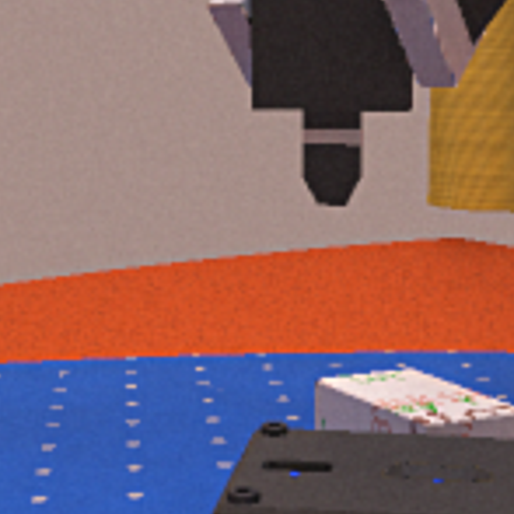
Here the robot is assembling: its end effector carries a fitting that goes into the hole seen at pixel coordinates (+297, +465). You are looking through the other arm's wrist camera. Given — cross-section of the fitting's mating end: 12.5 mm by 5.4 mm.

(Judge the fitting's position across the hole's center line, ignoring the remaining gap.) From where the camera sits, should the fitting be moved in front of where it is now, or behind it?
in front

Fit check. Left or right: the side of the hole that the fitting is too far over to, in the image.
Right

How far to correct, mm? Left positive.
6.8 mm

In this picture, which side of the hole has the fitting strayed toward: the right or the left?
It has strayed toward the right.
